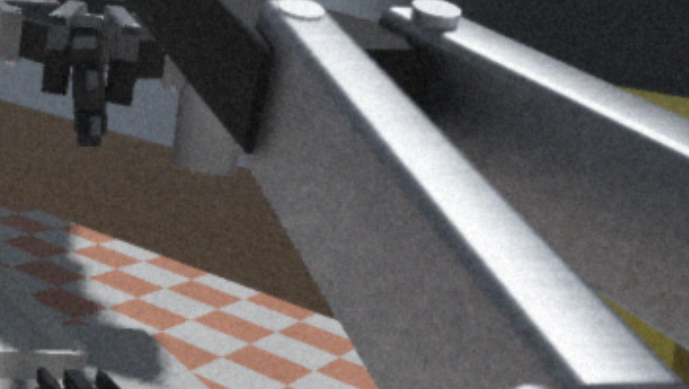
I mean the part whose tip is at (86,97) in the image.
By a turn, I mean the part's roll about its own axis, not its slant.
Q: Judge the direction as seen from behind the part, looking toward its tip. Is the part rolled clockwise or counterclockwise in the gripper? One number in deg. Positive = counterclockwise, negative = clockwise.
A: -10

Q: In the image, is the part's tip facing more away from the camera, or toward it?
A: toward

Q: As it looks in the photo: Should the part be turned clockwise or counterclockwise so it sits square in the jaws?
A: clockwise

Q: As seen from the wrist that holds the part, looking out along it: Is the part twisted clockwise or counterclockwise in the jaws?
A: clockwise

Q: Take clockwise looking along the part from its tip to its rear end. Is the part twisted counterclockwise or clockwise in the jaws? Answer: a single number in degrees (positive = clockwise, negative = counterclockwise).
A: -10
